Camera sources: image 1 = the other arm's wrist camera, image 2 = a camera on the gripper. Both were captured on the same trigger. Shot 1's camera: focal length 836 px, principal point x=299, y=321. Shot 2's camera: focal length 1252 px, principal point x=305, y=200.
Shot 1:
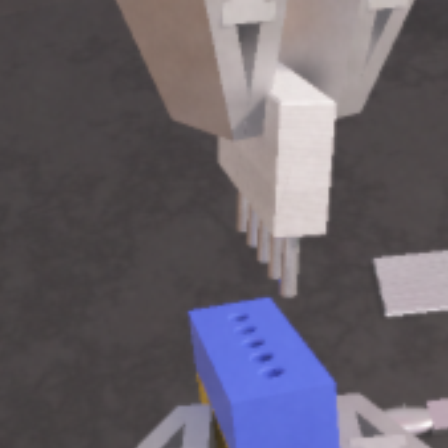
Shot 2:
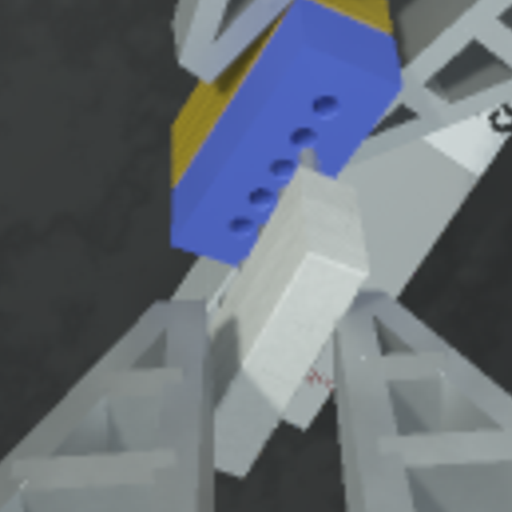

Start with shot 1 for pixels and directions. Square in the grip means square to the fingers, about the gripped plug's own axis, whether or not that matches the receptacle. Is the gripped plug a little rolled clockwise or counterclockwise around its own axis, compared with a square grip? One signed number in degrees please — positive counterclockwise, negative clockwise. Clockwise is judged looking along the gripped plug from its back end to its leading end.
-28
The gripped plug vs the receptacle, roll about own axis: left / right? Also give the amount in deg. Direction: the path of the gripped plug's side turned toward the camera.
right, 2 degrees
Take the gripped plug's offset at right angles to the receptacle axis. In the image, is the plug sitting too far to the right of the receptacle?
Yes
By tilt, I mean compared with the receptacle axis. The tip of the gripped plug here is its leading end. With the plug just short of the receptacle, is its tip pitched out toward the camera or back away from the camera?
Back away from the camera
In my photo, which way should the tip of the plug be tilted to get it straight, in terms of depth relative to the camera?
Toward the camera
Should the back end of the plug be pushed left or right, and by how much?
Left, 7°
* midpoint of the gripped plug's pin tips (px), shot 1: x=264, y=258
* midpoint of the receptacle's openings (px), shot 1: x=252, y=342
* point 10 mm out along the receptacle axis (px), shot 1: x=245, y=272
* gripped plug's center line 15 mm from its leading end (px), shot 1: x=268, y=146
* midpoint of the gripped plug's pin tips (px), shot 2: x=266, y=230
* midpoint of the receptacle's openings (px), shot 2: x=281, y=169
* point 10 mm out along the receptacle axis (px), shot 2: x=286, y=230
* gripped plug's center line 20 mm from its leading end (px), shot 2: x=272, y=347
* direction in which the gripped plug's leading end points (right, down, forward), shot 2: [-0.06, -0.53, 0.85]
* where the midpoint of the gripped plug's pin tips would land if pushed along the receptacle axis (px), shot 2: x=261, y=161
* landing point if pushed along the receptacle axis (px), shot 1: x=272, y=339
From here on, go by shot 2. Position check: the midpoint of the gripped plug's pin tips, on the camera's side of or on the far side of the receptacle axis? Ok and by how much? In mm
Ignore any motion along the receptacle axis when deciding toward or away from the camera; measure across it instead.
camera's side, 1.5 mm
